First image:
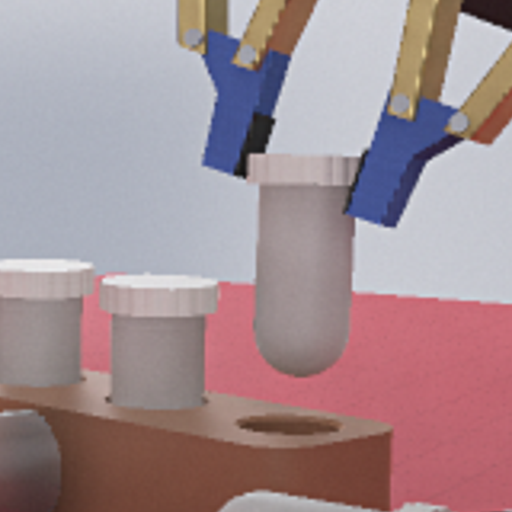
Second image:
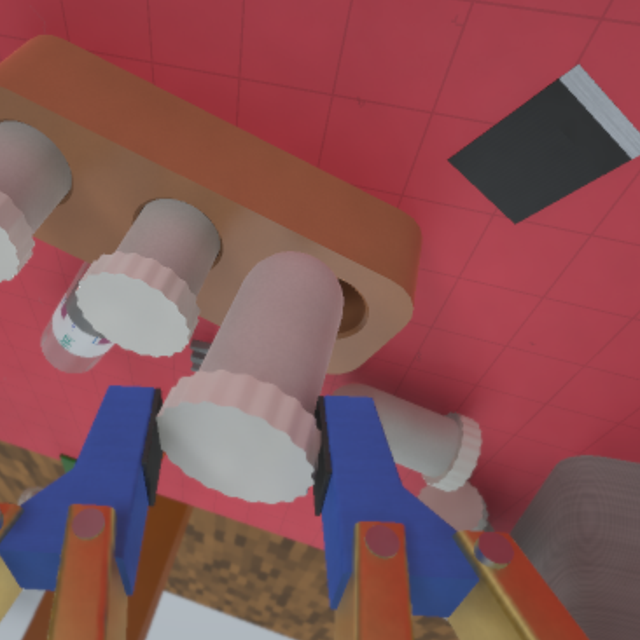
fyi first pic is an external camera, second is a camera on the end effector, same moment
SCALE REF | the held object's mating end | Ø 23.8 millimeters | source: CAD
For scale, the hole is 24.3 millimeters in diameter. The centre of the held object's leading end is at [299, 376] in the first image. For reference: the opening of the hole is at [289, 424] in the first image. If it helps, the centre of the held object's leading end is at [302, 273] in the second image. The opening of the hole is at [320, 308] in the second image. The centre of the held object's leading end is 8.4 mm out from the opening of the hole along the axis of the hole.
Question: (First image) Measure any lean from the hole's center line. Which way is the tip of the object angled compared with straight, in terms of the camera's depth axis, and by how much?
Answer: Toward the camera, 5°
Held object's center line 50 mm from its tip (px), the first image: [308, 172]
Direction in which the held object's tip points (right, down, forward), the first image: [-0.03, 0.99, 0.12]

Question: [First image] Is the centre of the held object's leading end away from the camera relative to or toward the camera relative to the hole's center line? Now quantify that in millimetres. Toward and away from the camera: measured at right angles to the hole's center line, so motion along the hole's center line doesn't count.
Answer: Away, 20.8 mm

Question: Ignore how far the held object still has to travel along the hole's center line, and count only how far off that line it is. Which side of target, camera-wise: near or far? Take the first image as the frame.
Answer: Far.

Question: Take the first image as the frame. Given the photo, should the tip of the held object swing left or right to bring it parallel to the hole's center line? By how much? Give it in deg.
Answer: 0°
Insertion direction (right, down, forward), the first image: [-0.01, 0.98, 0.21]
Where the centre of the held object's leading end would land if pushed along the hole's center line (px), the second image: [309, 250]
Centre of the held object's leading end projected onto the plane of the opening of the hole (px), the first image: [298, 409]
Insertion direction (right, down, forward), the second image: [0.32, -0.74, 0.59]

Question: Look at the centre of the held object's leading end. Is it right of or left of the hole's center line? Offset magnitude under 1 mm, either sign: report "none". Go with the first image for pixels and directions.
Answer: Right
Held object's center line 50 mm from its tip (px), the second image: [237, 439]
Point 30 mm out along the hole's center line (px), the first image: [293, 299]
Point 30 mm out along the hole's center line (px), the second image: [295, 395]
